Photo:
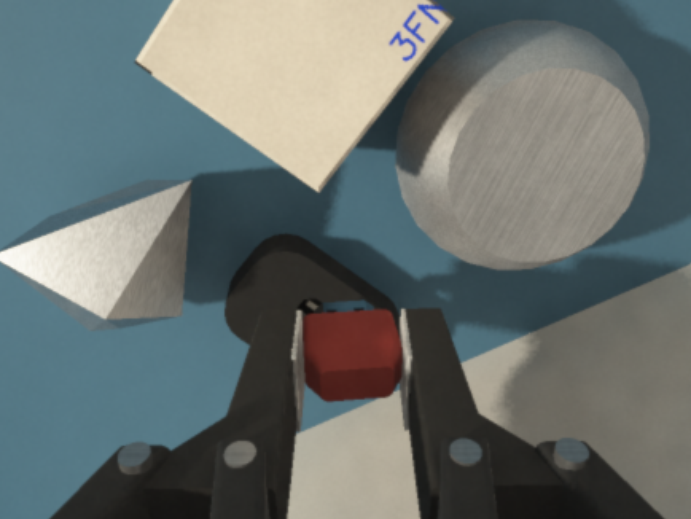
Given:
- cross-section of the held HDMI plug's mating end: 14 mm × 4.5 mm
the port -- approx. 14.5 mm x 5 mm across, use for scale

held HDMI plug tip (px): [343, 309]
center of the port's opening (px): [325, 316]
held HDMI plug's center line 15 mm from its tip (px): [350, 345]
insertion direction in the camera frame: [-0.08, -0.38, 0.92]
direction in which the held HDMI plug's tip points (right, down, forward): [-0.10, -0.39, 0.92]
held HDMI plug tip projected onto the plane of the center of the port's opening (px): [341, 293]
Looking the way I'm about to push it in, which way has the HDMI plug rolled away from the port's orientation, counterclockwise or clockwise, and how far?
Counterclockwise, 40°.
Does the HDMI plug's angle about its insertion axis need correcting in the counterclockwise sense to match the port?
No.
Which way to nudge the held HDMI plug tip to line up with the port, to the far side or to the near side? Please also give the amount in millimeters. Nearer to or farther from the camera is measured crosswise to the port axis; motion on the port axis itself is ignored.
5.9 mm to the far side
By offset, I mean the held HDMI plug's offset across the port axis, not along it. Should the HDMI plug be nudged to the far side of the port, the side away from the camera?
Yes
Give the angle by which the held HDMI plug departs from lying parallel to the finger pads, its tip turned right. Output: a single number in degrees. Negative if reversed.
-6
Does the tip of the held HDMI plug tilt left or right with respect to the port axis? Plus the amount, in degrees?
1° left
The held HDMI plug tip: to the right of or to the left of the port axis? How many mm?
4.5 mm right
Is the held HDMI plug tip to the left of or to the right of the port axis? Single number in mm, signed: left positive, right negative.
-4.5
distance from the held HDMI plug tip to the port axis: 7.4 mm
